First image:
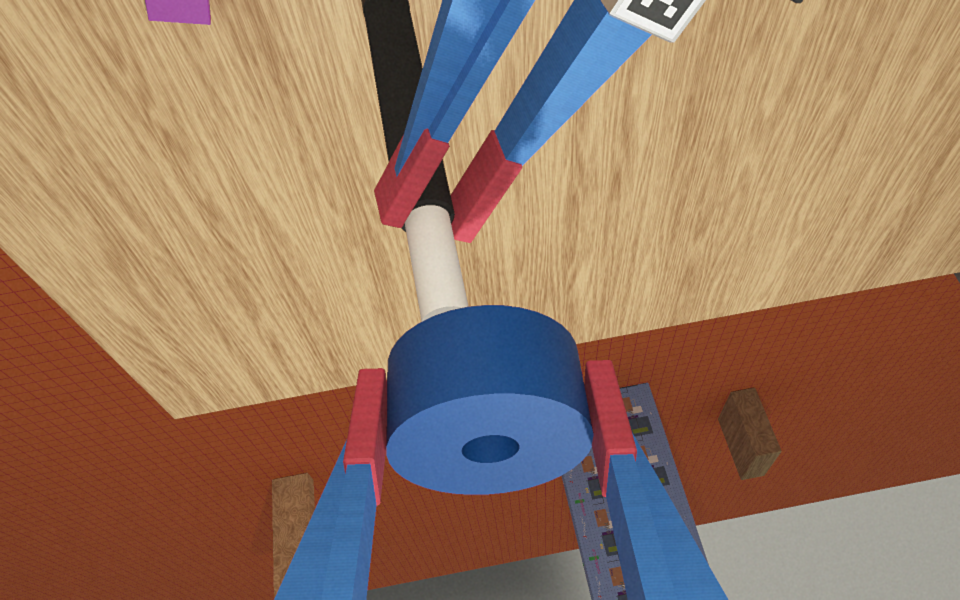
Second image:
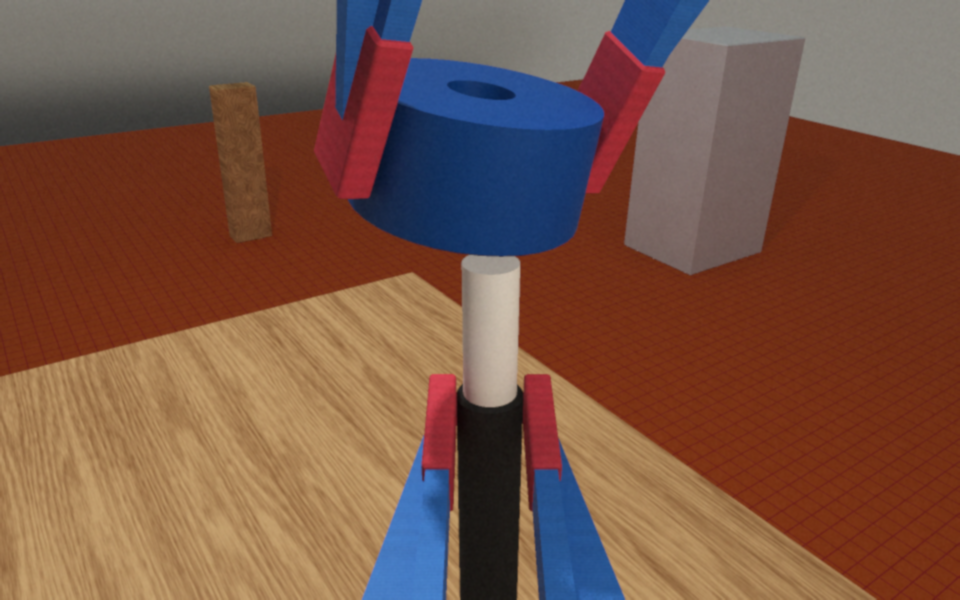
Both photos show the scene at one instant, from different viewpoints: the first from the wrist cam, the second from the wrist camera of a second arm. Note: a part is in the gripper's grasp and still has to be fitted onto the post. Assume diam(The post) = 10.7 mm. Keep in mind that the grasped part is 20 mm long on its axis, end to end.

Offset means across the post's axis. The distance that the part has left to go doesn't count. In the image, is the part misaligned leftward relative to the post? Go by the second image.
Yes

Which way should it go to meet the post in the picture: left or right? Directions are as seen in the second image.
Right

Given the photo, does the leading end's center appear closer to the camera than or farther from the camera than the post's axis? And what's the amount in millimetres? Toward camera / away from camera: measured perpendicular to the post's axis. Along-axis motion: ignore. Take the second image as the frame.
closer, 3.1 mm

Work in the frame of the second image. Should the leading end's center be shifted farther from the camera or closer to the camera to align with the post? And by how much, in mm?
farther, 3.1 mm

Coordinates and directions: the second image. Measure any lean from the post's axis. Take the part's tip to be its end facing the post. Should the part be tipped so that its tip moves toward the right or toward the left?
Its tip should move toward the right.

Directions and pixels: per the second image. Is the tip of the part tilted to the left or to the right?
The tip is tilted to the left.

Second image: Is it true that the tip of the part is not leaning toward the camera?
Yes

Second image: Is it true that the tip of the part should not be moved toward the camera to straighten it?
No

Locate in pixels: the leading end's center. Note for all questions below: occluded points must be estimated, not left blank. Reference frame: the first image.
x=482, y=363

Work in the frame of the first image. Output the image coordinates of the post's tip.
x=446, y=319

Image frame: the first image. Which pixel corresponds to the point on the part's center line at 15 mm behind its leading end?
x=488, y=427

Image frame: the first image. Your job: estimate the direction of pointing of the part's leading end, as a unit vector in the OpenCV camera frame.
[-0.07, -0.77, 0.63]

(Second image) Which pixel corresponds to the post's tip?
x=490, y=262

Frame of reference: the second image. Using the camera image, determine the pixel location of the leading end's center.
x=463, y=205

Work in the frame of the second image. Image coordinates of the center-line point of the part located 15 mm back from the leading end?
x=476, y=119

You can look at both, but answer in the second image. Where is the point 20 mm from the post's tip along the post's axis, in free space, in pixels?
x=491, y=155

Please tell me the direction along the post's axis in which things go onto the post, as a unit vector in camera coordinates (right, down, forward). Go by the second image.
[0.00, 0.89, 0.45]

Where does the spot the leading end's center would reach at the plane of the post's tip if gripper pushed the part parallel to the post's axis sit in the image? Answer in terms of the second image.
x=464, y=269

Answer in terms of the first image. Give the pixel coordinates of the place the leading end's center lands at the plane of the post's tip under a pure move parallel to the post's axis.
x=472, y=315

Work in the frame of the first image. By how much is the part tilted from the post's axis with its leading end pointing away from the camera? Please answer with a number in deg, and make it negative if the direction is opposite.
7

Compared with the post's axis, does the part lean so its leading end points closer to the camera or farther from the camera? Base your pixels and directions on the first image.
farther
